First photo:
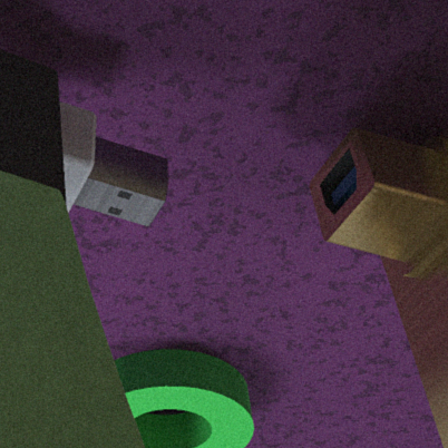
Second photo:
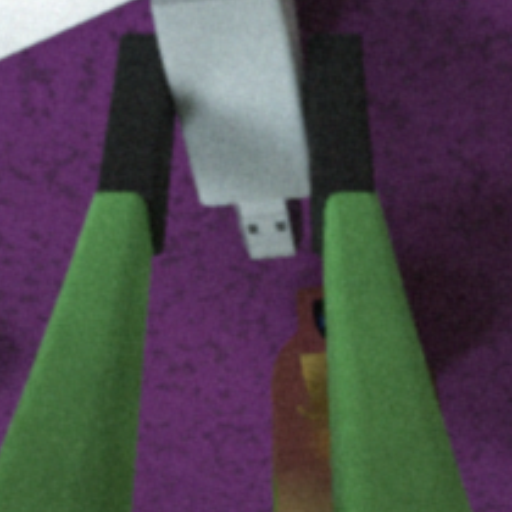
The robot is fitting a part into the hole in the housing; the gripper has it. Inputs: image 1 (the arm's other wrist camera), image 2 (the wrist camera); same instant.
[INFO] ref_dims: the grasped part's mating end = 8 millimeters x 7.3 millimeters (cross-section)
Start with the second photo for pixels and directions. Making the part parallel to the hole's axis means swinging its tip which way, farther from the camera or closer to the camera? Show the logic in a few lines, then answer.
If it were straight, the part would be seen about 41° from end-on
It's seen about 44° from end-on
Its tail end leans 44 - 41 = 3° farther from the camera, so its tip points closer to the camera
Answer: farther
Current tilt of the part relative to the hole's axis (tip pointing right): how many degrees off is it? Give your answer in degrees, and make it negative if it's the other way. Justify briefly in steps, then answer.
Tip at [273, 237]
30 mm back along its center line: [235, 57]
If it were straight, that would be at [233, 65]
The difference has a component of 3.8 px right
At about 8.81 px/mm, that's 3.8 / 8.81 = 0.4 mm
Its tail end leans asin(0.4 / 30) = 1° that way, so its tip points left
Answer: -1
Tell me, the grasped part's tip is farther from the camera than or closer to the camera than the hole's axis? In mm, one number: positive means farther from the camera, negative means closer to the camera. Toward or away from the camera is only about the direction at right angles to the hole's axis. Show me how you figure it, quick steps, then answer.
The second photo: tip at [273, 237], hole at [339, 316]
The first photo: tip at [157, 195], hole at [339, 184]
Let g be the gap along the axis, d the offset away from the second photo's camera, and s the offset to the right in the second photo
s ≈ -6.8 mm
In the second photo it looks 11.5 mm out along the axis: 0.59 g + 0.81 d + 0.03 s = 11.5
In the first photo it looks 22.6 mm out along the axis: 0.87 g + 0.42 d - 0.26 s = 22.6
Solving: g = 26.2 mm, d = -4.6 mm
Answer: -4.6
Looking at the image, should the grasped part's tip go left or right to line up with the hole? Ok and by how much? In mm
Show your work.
Tip at [273, 237], hole at [339, 316]
Gap along the axis ≈ 26.4 mm
Pushed straight in, it lands at [301, 352]
Its miss has a component of 45.0 px left
Scale that way ≈ 6.63 px/mm
Offset = 45.0 / 6.63 = 6.8 mm
Answer: 6.8 mm right
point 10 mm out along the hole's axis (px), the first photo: [277, 167]
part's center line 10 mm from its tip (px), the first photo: [91, 175]
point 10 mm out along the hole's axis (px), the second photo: [331, 275]
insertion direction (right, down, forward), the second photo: [0.16, 0.74, 0.65]
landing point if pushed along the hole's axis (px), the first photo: [325, 239]
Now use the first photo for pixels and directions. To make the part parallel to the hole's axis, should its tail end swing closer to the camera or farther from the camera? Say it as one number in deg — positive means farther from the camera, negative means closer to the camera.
-2
